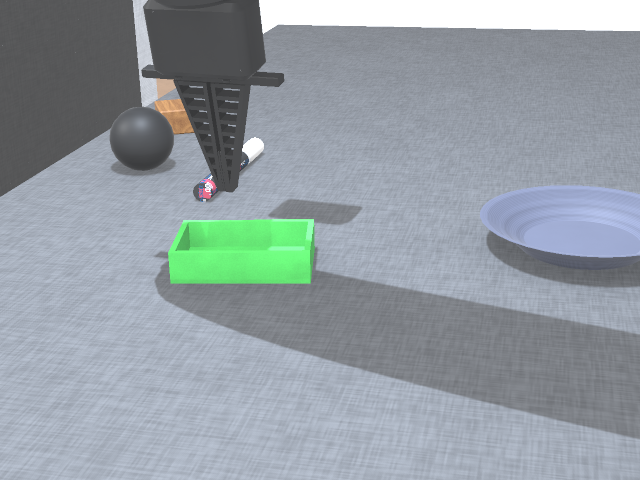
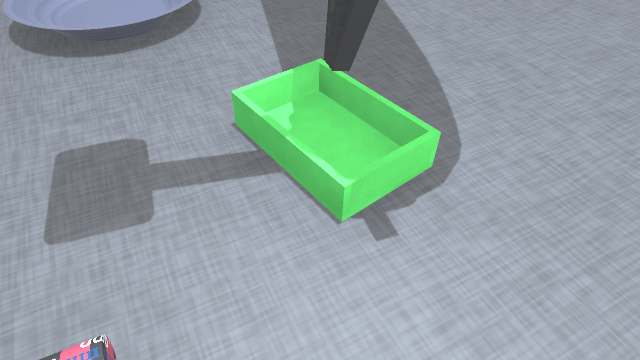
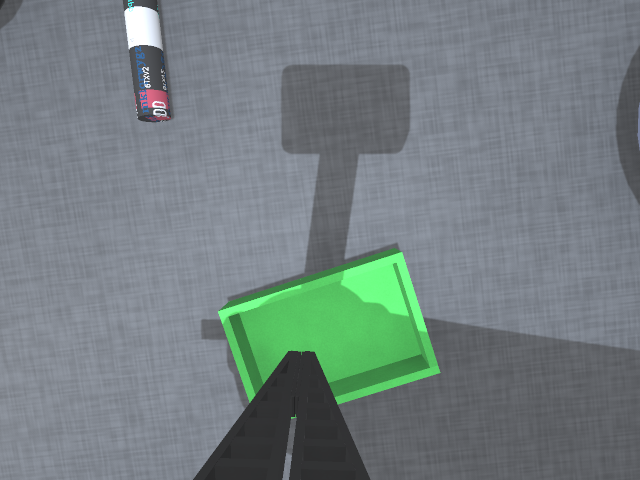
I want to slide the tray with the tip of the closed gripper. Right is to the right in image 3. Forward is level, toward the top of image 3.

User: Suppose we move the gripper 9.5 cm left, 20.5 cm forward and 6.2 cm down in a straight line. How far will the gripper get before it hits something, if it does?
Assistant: About 16.7 cm
